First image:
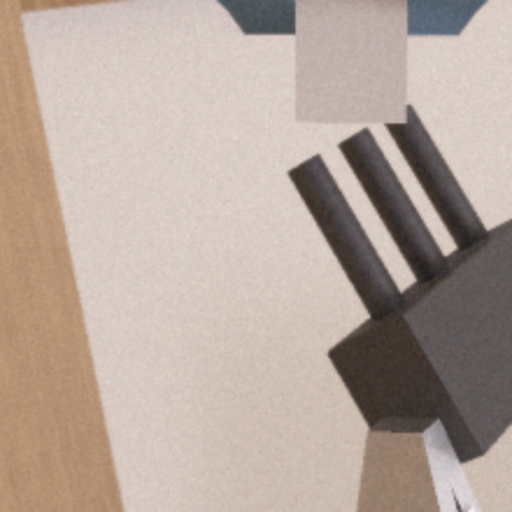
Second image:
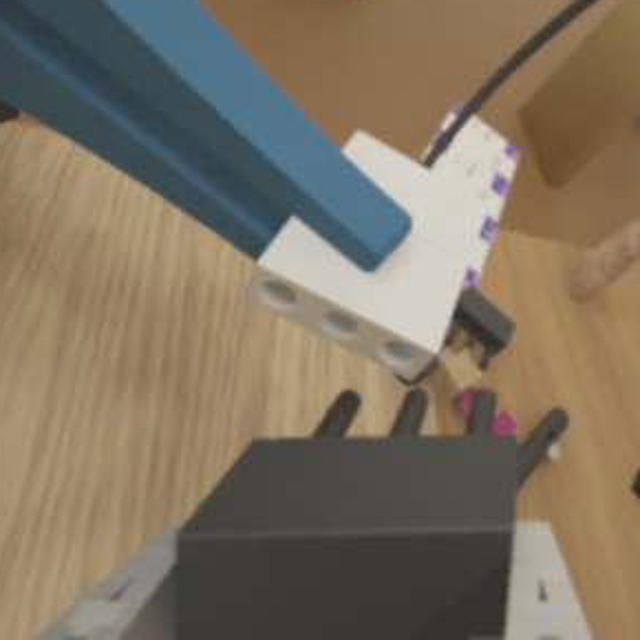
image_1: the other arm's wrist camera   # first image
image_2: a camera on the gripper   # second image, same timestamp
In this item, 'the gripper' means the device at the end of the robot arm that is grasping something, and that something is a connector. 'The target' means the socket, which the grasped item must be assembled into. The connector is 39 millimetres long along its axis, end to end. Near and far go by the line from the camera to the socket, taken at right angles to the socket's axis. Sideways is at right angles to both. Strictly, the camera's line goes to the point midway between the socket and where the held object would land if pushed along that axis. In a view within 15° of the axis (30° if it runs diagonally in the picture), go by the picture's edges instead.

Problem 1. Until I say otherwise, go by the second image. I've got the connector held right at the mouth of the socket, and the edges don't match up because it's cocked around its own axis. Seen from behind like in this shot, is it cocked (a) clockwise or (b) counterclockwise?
b
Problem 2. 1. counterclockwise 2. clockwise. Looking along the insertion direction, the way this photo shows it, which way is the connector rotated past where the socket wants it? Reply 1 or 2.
1
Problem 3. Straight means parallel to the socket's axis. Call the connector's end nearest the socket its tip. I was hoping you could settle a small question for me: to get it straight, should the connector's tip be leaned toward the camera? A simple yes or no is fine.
Yes
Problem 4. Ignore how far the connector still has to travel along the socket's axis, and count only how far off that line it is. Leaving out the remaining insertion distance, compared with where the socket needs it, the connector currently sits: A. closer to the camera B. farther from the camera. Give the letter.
B
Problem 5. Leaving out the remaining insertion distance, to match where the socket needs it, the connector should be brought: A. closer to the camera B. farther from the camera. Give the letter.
A
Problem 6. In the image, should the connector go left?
Yes
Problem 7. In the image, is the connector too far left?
No
